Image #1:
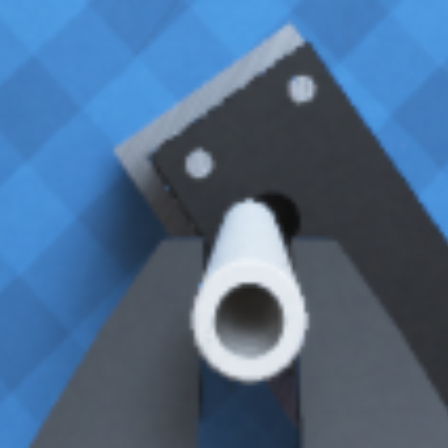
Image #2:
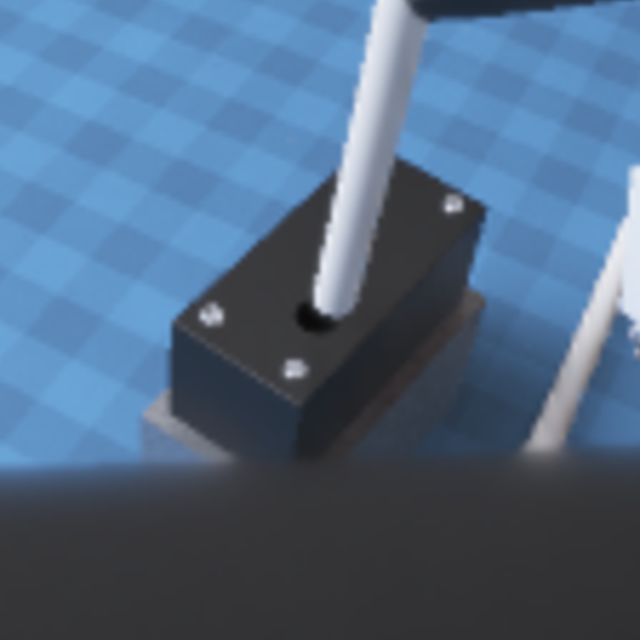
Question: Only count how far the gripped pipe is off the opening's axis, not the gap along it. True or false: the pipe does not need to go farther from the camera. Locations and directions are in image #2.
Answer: False

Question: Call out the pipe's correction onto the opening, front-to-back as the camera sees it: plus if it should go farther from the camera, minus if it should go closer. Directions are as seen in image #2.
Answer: +3.8 mm

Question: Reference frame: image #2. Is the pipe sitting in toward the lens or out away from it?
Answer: in

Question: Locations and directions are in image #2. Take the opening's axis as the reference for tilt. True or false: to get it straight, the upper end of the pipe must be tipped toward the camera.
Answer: False

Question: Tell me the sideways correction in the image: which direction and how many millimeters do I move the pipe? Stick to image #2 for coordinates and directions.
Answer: Left, 2.6 mm

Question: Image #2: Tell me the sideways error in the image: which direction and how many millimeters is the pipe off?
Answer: Right, 2.6 mm

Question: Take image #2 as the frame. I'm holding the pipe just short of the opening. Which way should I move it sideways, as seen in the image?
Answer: Left.

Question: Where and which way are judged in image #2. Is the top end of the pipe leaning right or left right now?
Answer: Right

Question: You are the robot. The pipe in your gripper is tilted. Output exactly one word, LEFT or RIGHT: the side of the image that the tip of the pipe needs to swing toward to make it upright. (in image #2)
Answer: RIGHT

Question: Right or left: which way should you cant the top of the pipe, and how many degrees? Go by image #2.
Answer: Left, 3 degrees
